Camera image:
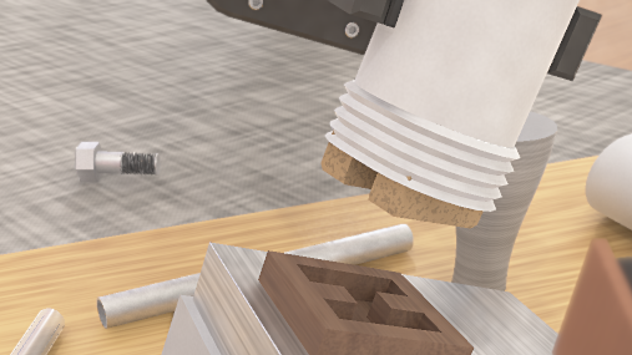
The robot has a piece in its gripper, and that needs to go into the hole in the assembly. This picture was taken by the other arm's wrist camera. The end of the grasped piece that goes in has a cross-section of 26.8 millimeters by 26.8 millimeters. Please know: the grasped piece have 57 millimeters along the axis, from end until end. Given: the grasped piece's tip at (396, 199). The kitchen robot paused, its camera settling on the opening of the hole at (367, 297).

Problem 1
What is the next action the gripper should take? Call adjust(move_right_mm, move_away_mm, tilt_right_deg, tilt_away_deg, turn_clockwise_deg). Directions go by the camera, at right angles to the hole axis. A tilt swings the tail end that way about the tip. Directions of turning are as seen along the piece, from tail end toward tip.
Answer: adjust(2.0, -3.2, -2, -2, 15)
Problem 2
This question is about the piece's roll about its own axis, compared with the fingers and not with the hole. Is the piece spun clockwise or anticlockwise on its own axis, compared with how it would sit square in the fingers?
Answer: Anticlockwise
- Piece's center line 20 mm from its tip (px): (432, 113)
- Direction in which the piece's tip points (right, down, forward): [-0.33, 0.85, 0.40]
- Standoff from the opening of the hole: 23.2 mm
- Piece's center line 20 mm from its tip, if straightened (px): (430, 113)
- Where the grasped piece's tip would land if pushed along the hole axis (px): (361, 289)
